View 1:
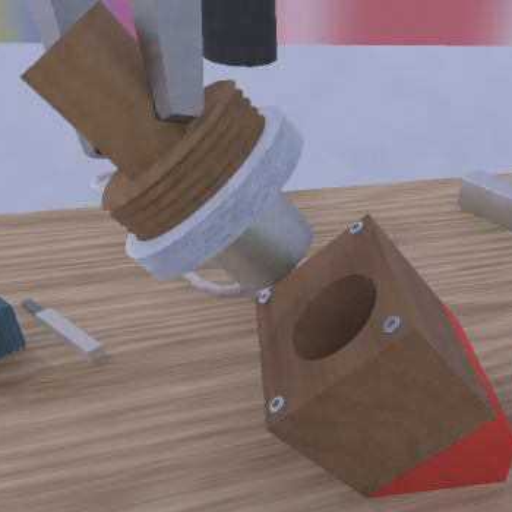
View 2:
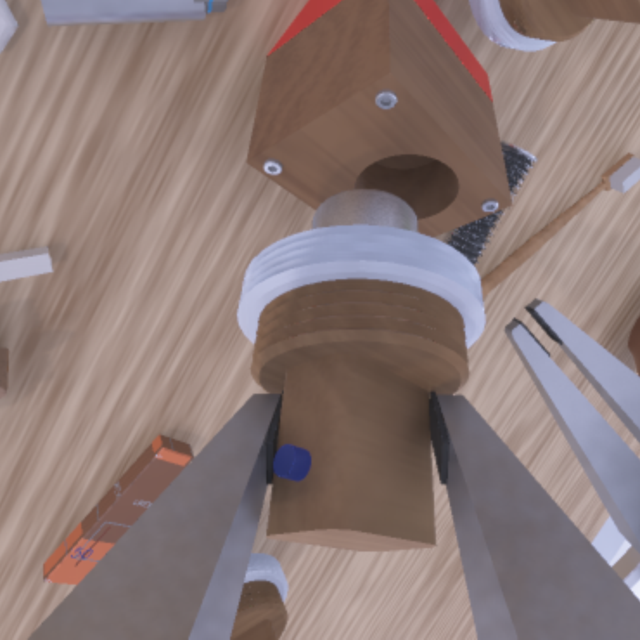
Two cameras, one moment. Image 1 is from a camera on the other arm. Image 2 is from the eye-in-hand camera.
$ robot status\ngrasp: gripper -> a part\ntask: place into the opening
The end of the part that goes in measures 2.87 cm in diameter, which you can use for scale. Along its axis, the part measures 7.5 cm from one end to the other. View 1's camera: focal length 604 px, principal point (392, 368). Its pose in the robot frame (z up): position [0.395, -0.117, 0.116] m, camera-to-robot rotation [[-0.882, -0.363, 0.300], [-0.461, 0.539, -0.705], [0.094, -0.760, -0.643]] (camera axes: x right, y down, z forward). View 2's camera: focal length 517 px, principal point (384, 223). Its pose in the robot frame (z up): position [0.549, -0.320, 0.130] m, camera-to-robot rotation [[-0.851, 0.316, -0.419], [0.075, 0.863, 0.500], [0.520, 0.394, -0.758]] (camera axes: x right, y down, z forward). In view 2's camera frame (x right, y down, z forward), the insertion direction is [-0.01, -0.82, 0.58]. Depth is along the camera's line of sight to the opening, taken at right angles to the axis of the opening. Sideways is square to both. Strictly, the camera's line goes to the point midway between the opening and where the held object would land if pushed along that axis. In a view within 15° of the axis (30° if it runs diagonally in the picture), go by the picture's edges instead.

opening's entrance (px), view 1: (333, 316)
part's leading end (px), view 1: (278, 257)
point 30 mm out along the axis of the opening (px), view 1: (266, 251)
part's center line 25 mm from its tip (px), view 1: (219, 197)
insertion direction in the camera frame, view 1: [0.55, 0.54, 0.64]
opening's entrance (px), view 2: (406, 190)
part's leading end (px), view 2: (365, 221)
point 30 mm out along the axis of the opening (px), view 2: (410, 274)
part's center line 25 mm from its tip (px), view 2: (362, 302)
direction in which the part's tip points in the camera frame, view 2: [0.00, -0.79, 0.61]
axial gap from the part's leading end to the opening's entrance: 0.0190 m
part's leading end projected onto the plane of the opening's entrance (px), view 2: (366, 169)
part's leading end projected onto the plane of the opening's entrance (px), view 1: (317, 295)

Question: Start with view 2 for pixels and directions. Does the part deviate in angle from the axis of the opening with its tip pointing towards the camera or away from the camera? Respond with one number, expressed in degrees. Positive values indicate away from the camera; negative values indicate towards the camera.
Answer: 2

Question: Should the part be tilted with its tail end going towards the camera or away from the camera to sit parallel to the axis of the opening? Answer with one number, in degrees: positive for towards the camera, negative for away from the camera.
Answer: -2

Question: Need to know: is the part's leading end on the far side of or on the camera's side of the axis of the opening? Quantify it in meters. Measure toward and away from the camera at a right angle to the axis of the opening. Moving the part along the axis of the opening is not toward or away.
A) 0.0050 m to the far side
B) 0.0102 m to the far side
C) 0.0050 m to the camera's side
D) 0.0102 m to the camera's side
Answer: D

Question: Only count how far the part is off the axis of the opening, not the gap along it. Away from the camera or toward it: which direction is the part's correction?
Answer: Away from the camera.

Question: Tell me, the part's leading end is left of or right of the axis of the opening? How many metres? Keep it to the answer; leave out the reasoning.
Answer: 0.0122 m left

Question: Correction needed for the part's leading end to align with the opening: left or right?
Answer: right

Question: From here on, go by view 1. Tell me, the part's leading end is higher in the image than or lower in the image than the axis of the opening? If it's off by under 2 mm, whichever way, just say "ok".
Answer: ok
